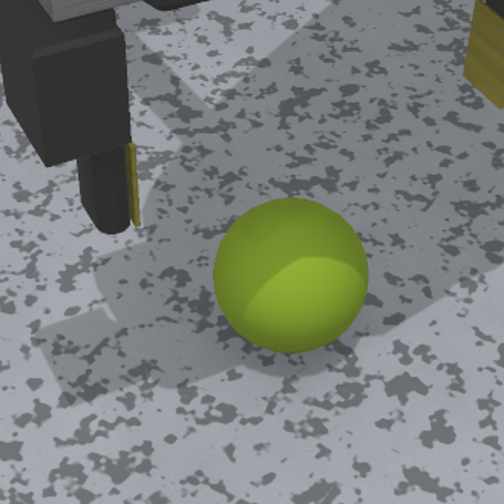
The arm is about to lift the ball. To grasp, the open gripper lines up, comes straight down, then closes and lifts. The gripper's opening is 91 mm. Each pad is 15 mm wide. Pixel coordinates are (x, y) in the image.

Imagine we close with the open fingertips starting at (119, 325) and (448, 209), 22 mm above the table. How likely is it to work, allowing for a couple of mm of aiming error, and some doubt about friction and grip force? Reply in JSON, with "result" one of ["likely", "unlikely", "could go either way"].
{"result": "likely"}
